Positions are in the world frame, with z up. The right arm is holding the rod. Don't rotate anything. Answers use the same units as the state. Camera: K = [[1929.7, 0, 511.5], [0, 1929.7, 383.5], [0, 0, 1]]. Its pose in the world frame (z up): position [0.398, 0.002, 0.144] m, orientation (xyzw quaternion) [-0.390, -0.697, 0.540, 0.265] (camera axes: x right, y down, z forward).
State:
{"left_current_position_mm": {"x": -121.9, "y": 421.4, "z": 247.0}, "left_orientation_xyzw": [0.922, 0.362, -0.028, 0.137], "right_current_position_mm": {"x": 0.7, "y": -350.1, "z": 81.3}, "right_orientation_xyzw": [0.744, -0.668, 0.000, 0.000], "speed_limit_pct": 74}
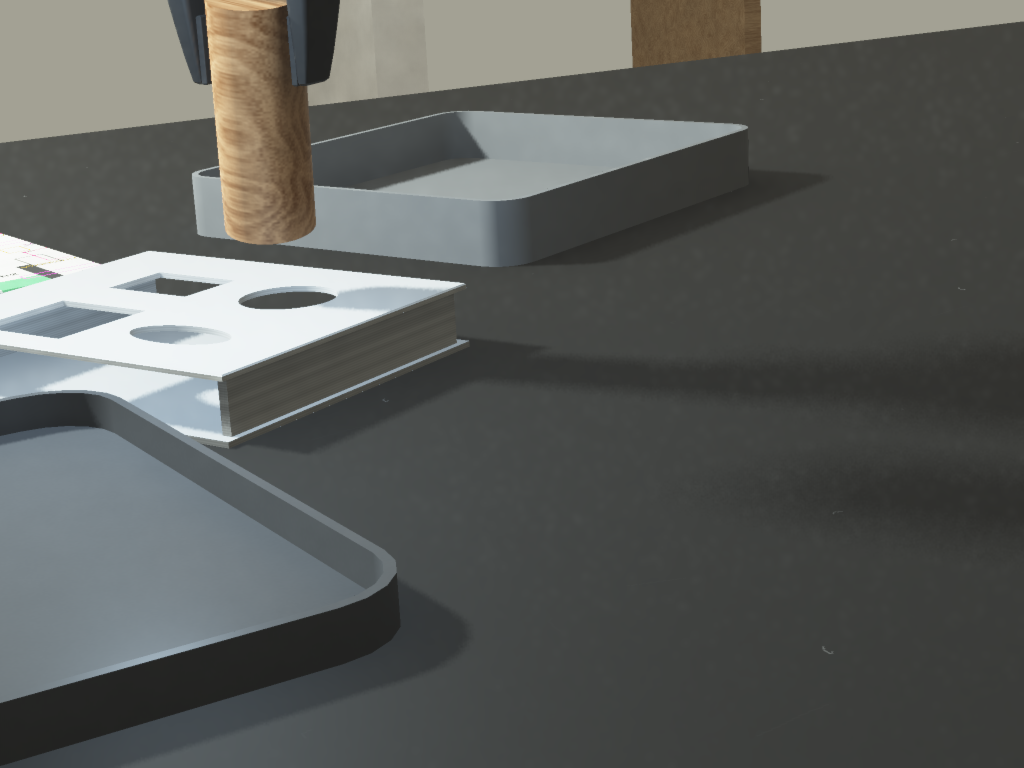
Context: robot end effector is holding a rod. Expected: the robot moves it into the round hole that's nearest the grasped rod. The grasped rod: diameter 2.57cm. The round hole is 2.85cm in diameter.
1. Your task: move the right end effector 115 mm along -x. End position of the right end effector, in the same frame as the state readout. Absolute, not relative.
{"x": -114.3, "y": -350.1, "z": 81.3}
